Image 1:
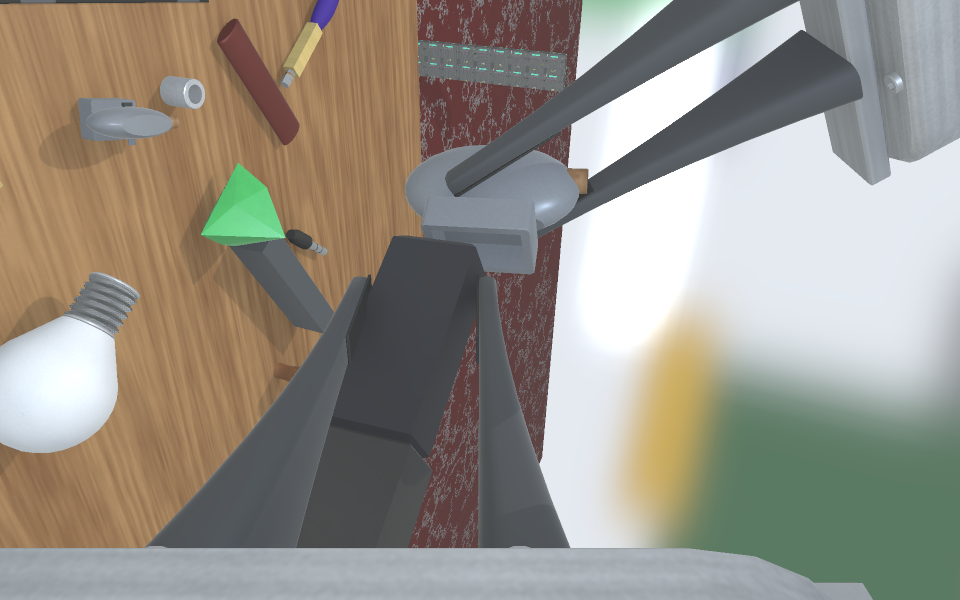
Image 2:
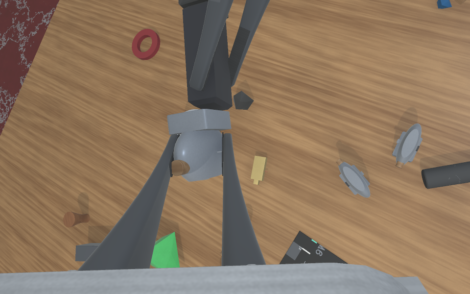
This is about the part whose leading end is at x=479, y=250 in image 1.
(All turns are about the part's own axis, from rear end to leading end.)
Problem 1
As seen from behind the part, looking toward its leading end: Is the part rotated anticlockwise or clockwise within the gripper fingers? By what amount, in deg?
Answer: anticlockwise, 24°
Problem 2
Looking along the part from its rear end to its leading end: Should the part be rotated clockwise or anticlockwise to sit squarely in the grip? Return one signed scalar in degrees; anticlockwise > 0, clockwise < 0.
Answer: -24
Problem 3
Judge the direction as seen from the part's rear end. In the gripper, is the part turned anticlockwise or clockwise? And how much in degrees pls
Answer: anticlockwise, 24°
